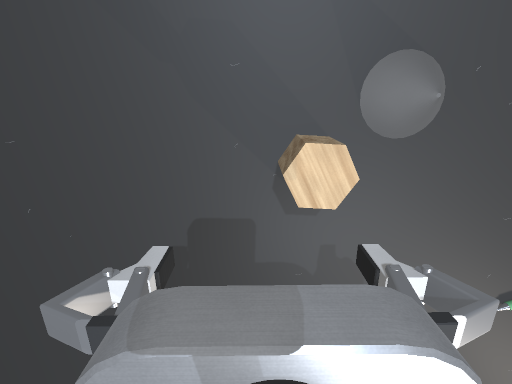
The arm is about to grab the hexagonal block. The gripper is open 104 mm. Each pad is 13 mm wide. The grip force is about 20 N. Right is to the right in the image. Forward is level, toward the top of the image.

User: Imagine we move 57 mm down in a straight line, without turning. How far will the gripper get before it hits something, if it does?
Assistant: All the way
